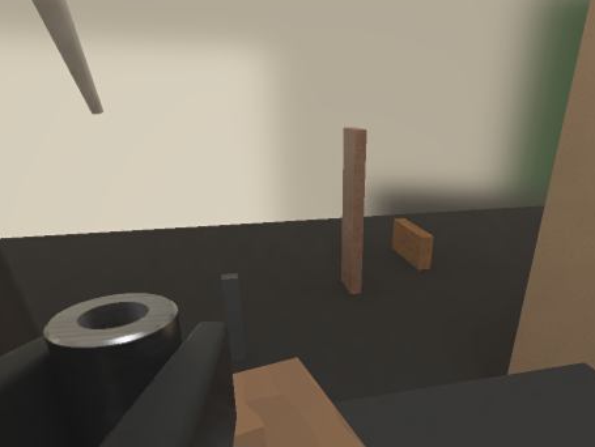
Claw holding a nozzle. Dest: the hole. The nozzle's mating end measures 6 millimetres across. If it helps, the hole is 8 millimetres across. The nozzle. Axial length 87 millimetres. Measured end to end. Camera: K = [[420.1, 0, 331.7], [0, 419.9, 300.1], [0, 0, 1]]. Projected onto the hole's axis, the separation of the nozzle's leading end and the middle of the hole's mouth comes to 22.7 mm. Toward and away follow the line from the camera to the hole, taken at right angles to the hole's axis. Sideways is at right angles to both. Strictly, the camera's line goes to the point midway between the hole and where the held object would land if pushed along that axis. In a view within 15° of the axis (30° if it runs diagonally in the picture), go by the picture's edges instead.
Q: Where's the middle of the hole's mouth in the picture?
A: x=113, y=314
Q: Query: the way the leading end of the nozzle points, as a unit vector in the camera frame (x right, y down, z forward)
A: [0.06, 0.72, 0.69]
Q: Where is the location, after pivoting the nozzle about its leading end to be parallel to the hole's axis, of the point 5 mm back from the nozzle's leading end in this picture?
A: x=87, y=58
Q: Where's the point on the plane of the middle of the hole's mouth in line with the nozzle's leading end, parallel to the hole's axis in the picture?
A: x=135, y=306
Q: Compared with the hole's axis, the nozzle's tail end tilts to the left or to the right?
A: left
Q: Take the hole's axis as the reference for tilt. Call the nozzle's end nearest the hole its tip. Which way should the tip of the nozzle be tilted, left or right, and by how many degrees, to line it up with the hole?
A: Left, 13 degrees
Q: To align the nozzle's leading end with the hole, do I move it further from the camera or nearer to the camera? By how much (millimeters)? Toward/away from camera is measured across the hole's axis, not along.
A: nearer, 1.3 mm
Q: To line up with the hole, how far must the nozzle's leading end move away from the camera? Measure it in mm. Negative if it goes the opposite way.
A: -1.3
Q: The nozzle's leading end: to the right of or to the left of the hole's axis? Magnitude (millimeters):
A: right, 2.6 mm
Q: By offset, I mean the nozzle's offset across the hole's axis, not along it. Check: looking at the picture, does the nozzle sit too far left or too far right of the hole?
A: Too far right
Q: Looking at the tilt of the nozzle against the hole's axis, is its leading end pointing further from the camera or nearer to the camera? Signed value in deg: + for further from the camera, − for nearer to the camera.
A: 16
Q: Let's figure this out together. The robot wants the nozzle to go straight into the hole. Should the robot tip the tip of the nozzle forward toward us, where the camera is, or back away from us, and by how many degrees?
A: Forward toward us, 16 degrees.
